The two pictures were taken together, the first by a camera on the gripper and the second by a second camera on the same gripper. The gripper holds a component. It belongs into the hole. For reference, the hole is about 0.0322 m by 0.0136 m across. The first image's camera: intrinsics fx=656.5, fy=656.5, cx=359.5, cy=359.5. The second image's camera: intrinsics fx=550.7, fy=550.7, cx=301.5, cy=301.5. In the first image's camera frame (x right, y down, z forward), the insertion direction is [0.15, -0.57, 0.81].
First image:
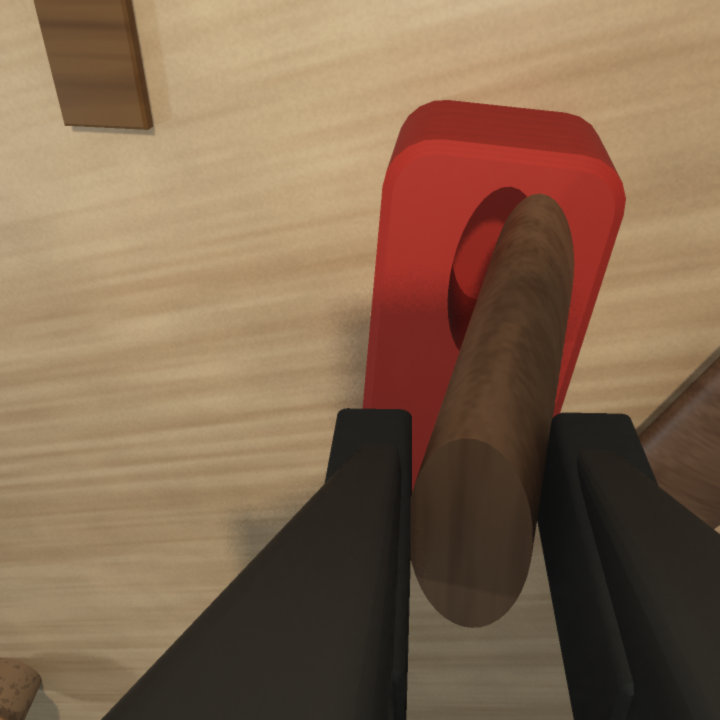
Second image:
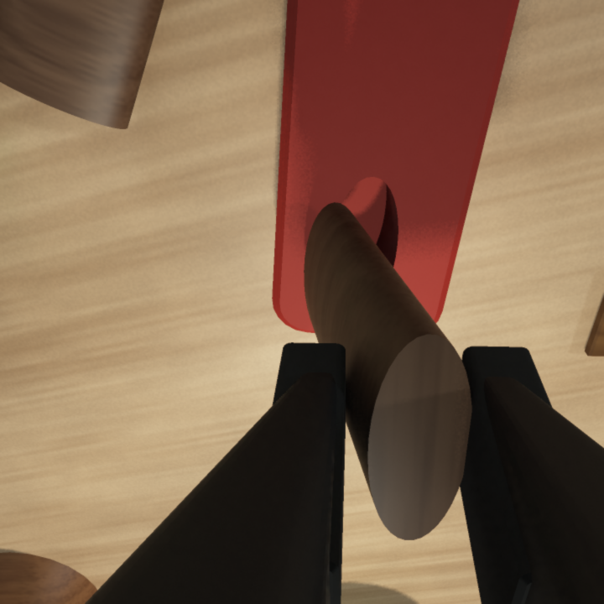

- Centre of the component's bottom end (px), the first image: [529, 288]
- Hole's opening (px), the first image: [491, 281]
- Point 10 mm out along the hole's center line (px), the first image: [492, 312]
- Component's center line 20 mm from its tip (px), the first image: [509, 370]
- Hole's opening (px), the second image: [362, 254]
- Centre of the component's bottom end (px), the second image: [335, 279]
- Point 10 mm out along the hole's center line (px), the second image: [365, 278]
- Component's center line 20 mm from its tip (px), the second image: [360, 330]
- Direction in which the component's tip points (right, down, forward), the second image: [-0.15, -0.45, 0.88]
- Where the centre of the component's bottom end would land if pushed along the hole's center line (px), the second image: [334, 264]
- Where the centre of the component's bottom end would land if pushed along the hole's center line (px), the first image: [527, 269]

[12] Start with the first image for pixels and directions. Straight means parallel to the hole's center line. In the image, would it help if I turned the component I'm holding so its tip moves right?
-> No

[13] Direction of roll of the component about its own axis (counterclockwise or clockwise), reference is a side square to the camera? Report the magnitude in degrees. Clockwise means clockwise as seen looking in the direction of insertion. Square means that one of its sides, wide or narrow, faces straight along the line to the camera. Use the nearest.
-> 6° counterclockwise

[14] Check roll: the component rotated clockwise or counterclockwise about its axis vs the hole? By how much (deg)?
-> 6° counterclockwise

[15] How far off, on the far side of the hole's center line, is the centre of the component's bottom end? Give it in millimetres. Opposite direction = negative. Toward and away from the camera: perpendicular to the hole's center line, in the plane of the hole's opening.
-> -1.4

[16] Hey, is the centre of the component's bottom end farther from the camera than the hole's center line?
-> No

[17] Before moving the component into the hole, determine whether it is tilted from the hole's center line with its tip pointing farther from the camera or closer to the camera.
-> Closer

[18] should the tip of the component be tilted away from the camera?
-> yes

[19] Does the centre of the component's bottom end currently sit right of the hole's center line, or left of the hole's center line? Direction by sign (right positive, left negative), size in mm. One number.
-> +5.8

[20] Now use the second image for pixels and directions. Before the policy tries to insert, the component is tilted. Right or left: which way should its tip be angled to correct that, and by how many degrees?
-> Right, 11 degrees
